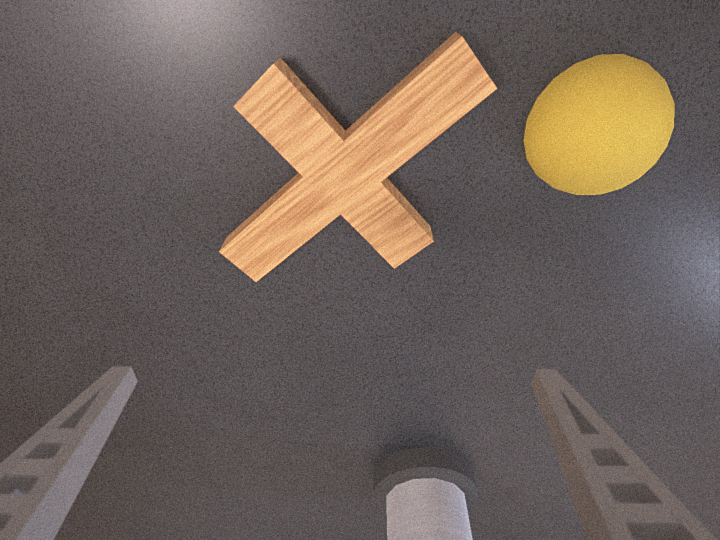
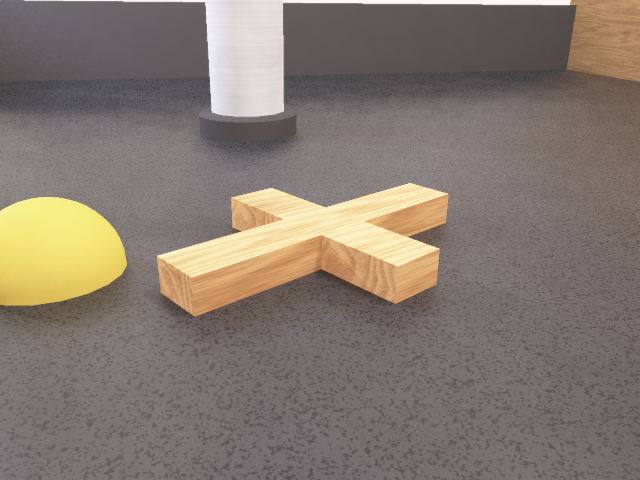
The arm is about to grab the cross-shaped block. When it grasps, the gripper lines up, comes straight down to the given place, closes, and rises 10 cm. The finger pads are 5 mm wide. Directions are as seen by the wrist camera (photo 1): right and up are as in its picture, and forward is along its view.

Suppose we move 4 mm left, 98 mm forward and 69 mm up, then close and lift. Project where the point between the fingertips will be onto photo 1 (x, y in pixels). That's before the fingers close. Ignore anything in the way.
(336, 178)

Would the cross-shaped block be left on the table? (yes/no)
yes

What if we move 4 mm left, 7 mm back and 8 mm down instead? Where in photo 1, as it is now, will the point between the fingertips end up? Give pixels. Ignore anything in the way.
(311, 414)

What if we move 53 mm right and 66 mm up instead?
(543, 111)

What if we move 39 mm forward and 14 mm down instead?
(339, 387)

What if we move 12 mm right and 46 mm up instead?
(380, 193)
